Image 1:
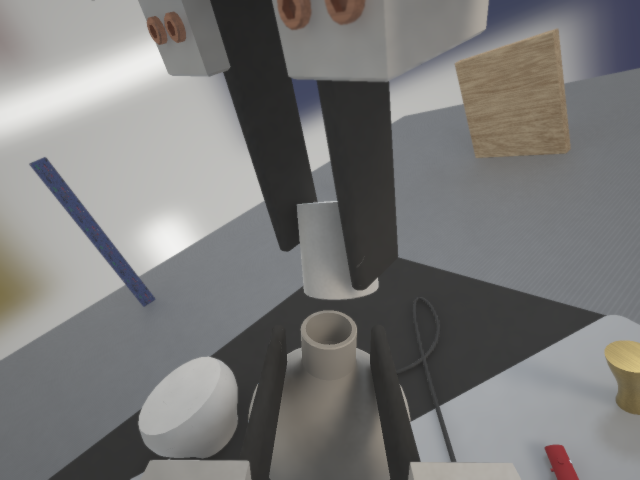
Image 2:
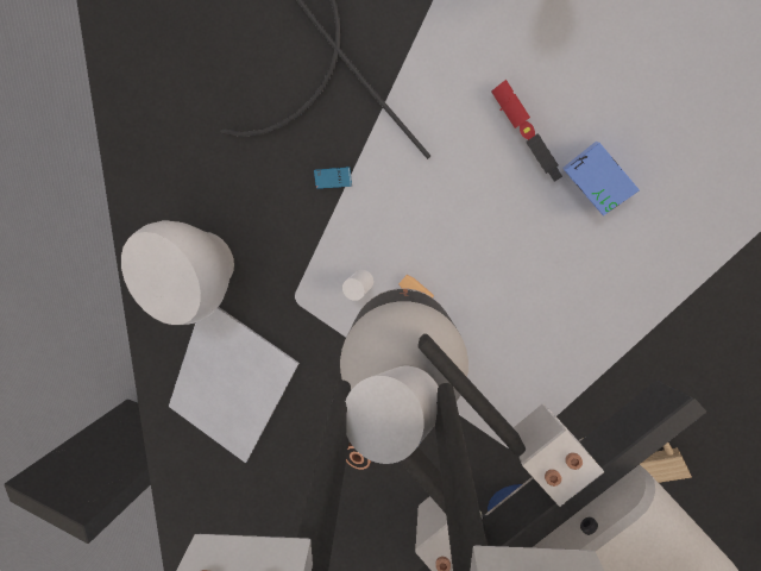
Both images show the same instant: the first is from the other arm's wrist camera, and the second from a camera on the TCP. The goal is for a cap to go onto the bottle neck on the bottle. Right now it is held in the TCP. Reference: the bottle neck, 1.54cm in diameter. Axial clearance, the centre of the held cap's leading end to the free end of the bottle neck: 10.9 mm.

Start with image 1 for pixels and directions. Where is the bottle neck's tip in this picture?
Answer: (328, 327)
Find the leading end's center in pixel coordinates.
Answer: (340, 288)
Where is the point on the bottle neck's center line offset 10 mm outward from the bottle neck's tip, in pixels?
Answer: (328, 298)
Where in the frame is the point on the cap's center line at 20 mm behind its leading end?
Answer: (335, 213)
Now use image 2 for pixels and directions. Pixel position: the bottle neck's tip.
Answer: (405, 400)
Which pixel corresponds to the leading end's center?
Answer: (408, 400)
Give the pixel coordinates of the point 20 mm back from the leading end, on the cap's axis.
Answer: (386, 416)
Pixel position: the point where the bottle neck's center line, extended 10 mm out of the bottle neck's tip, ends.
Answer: (406, 414)
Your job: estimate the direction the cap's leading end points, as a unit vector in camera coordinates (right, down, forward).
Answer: [0.32, 0.09, 0.94]
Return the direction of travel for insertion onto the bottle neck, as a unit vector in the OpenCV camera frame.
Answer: [0.04, -0.12, 0.99]
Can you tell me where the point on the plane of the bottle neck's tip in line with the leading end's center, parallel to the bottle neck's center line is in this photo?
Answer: (407, 386)
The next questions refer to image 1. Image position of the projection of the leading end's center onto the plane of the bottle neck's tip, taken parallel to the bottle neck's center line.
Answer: (340, 320)
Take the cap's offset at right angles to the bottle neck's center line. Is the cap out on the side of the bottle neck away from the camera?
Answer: Yes
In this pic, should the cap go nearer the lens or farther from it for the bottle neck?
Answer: Nearer
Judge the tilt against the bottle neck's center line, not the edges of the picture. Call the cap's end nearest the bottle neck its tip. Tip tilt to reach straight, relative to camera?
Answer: 20° away from the camera.
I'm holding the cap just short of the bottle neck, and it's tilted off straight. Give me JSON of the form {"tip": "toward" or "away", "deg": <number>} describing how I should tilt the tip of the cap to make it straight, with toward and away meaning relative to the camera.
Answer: {"tip": "away", "deg": 20}
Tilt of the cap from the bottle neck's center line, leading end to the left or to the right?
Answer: Right
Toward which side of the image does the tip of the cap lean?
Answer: Right
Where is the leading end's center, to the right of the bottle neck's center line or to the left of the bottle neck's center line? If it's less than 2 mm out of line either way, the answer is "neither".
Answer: Right
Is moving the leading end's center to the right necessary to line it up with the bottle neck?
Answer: No
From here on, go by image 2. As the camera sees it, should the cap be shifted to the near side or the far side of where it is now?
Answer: the far side
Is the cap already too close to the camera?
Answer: Yes
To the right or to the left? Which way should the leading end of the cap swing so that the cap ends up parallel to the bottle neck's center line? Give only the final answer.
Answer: Left
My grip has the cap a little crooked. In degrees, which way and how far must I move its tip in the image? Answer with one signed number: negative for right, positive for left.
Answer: 16°
